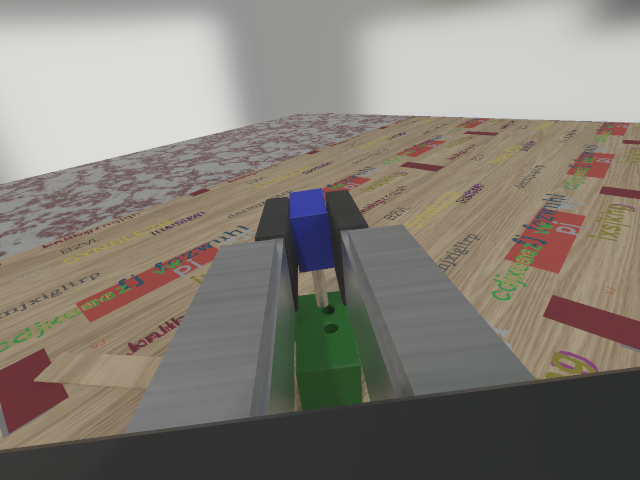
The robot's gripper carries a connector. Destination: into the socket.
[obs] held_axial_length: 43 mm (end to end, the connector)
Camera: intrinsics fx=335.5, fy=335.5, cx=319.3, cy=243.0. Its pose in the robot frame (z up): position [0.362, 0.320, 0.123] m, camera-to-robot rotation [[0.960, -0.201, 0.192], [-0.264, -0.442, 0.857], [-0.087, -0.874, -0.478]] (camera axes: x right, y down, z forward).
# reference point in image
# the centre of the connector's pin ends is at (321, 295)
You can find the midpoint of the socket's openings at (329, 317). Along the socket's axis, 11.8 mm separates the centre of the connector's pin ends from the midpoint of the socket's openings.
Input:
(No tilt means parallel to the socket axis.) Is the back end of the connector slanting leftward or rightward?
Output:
It slants leftward.

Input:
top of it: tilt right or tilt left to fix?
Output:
right

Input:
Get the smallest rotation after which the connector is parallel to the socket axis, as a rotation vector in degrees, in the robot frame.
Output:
[0, 2, 0]

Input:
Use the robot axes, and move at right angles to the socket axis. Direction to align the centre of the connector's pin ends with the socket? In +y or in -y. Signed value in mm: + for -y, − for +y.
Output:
+2

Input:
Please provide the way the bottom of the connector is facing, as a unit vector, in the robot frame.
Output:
[0.04, -0.01, -1.00]

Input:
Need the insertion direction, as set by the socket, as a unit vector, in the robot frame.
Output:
[0.00, 0.00, -1.00]

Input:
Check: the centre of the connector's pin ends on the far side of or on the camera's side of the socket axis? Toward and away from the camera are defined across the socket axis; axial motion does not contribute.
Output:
Far side

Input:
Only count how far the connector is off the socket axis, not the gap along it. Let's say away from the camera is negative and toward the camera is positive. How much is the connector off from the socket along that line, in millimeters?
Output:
-2 mm

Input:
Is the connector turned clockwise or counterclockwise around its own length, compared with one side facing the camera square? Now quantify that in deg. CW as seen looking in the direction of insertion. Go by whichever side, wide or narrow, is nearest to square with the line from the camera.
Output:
1 degree clockwise
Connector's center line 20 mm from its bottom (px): (315, 255)
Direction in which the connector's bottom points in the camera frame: [0.13, 0.87, 0.48]
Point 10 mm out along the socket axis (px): (327, 299)
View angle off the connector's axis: 53 degrees
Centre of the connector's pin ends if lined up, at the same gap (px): (327, 296)
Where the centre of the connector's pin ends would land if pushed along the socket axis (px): (323, 316)
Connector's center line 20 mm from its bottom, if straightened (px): (317, 255)
